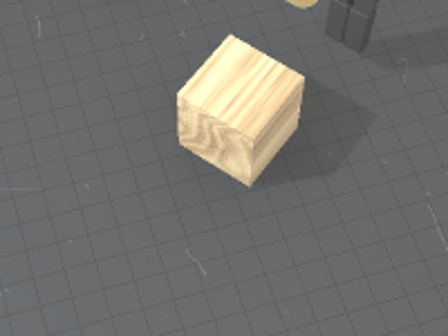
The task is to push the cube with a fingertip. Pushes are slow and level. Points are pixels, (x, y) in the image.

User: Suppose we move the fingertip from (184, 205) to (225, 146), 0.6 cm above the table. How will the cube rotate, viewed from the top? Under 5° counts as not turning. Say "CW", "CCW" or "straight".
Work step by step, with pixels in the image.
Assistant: In the image, it goes mostly up.
The center of mass is at (239, 111). Projected to the push's height, it's at (238, 127).
The push's line passes through the center of mass.
Pushing up, through the center of mass, slides it with almost no turn.
Answer: straight
